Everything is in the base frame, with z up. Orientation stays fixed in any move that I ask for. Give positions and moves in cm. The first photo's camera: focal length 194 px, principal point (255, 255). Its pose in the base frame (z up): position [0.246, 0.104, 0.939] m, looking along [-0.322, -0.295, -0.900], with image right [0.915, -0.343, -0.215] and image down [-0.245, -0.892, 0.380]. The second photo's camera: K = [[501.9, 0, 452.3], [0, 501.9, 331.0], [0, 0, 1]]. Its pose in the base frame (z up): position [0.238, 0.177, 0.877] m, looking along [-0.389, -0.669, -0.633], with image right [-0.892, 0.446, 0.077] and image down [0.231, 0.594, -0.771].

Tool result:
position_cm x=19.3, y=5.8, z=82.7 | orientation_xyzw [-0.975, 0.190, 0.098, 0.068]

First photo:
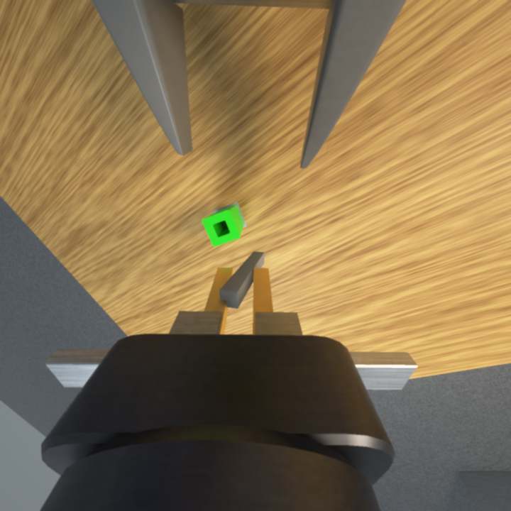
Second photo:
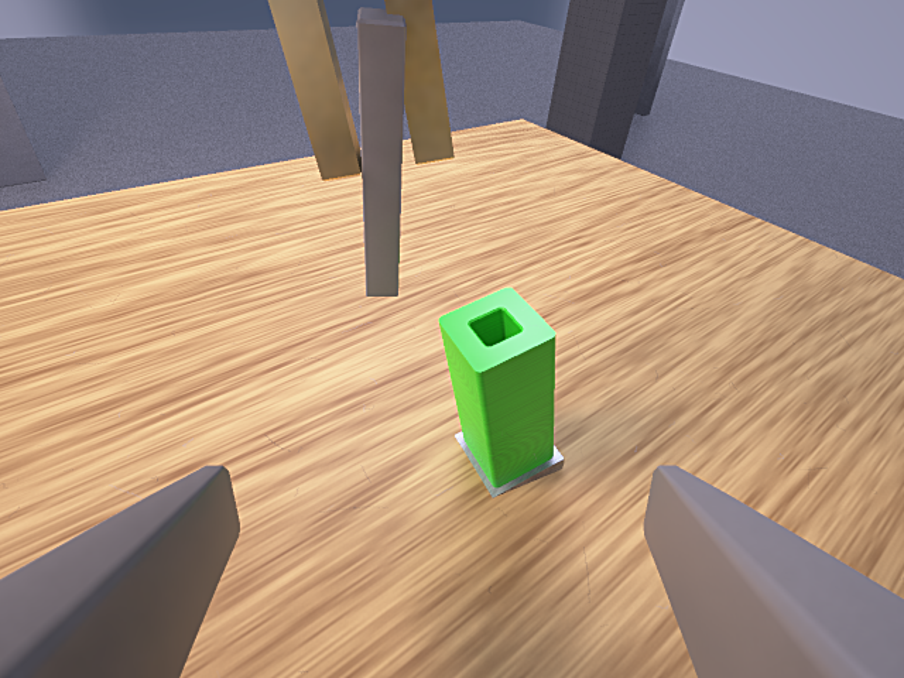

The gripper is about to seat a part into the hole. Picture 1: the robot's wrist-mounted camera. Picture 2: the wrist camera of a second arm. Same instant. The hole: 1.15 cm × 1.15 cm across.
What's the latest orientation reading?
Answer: [-0.975, 0.190, 0.098, 0.068]
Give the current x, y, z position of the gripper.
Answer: x=19.3, y=5.8, z=82.7
